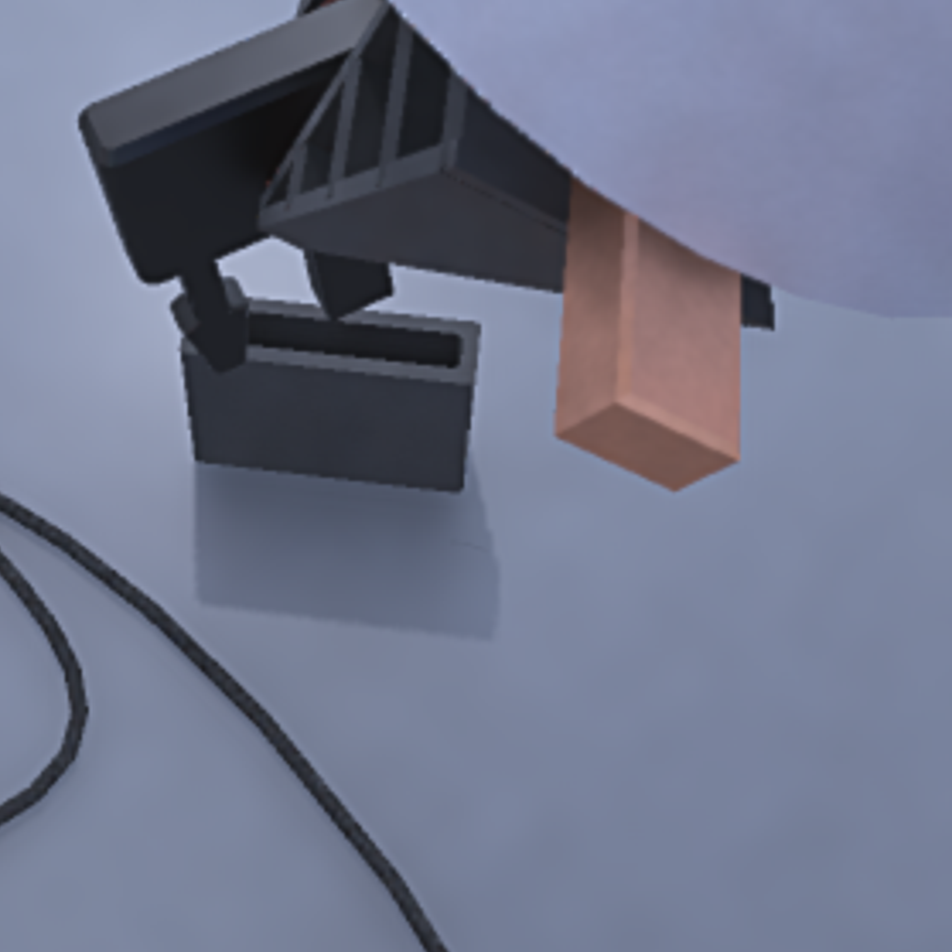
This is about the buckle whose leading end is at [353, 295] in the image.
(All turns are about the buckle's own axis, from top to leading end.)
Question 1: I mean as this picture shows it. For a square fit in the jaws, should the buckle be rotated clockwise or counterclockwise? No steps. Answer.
clockwise
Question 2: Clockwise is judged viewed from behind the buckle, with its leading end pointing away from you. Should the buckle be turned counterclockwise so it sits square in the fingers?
no
